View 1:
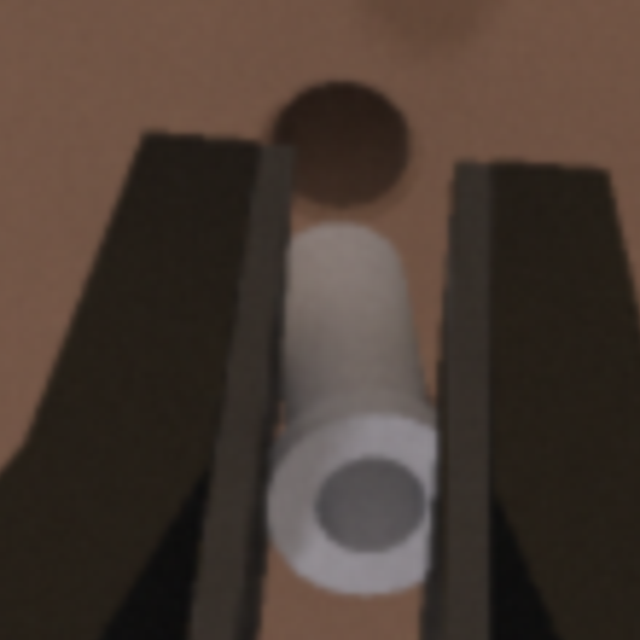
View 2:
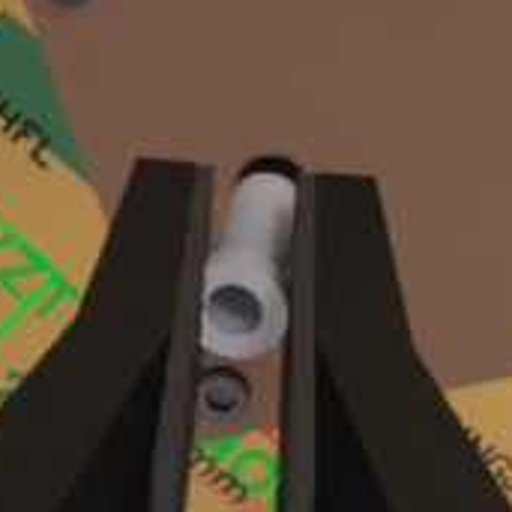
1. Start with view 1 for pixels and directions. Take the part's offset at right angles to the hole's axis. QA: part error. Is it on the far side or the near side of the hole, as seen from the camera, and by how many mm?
Far side, 2.8 mm
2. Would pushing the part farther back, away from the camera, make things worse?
Yes
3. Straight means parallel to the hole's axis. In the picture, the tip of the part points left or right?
left
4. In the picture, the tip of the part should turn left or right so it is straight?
right
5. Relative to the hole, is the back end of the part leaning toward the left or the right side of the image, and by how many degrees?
Toward the right side, 4 degrees
